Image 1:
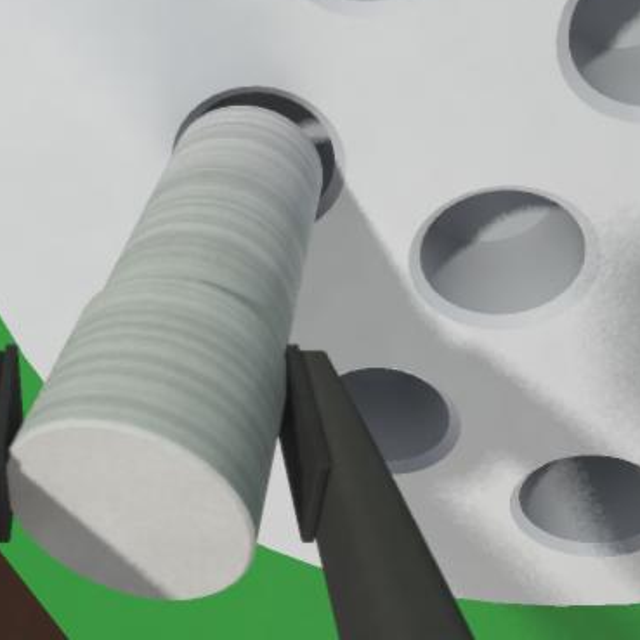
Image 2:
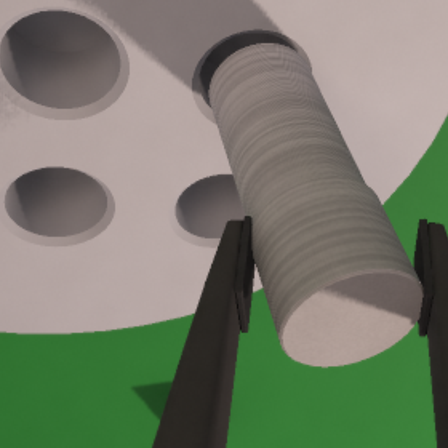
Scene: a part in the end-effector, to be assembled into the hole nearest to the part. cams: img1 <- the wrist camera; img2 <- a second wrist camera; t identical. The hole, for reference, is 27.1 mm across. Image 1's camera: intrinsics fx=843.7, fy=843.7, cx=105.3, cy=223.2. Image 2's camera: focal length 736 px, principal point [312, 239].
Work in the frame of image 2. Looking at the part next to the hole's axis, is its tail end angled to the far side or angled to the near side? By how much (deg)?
0 degrees

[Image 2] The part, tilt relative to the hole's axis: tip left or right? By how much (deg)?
left, 3 degrees

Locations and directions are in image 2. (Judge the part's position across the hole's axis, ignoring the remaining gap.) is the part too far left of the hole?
no
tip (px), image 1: [246, 173]
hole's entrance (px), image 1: [256, 166]
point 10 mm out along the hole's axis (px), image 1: [249, 194]
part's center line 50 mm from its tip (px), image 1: [178, 362]
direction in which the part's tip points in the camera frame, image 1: [0.31, -0.54, 0.78]
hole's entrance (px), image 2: [253, 83]
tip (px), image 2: [261, 89]
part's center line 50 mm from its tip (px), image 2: [316, 228]
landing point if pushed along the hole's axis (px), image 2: [258, 82]
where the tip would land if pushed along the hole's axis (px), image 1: [248, 165]
